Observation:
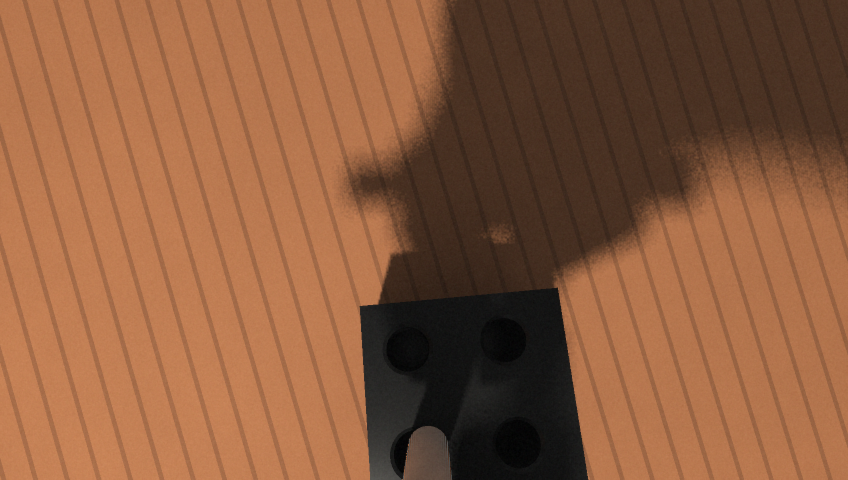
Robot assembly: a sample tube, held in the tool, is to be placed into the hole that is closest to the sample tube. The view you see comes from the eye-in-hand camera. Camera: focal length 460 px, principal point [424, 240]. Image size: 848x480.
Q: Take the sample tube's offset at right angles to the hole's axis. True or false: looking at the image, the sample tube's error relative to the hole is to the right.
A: True
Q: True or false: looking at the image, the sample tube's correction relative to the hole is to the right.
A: False
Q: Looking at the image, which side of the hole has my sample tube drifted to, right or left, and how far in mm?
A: Right, 3.5 mm
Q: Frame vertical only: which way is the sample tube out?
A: Toward the top
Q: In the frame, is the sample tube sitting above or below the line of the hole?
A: Above
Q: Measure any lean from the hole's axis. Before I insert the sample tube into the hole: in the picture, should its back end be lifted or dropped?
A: Lifted
